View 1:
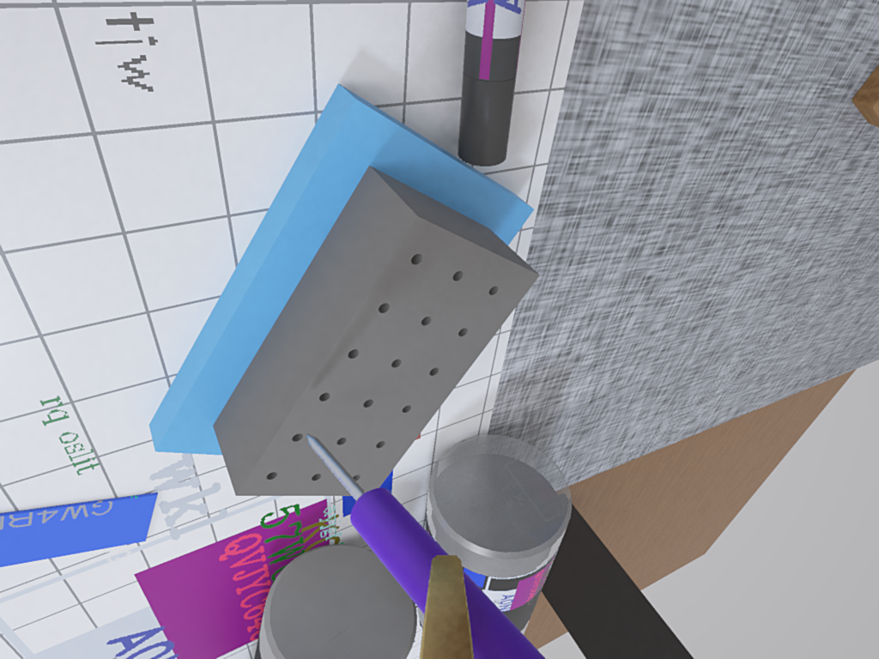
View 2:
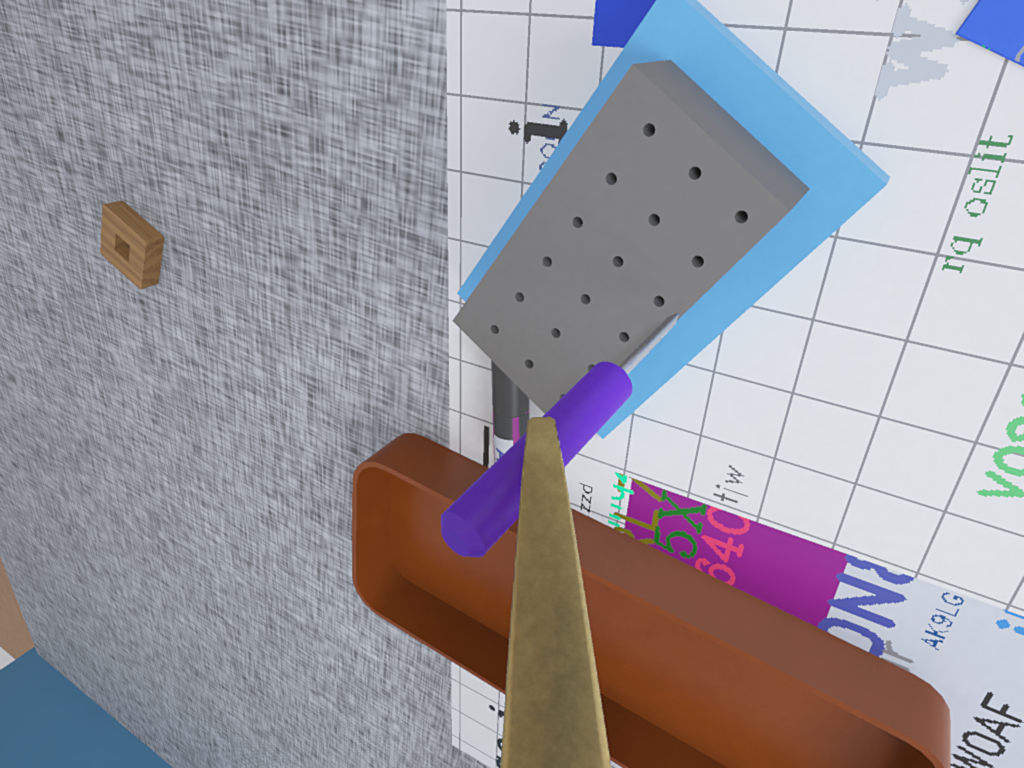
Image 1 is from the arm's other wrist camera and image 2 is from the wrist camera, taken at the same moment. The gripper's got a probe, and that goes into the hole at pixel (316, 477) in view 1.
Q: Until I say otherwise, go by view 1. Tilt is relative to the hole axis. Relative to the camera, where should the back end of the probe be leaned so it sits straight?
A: Away from the camera
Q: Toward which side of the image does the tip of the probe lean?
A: Left
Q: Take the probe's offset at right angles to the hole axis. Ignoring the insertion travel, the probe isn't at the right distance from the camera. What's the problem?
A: It's too close to the camera.
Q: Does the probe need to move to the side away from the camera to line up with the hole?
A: Yes
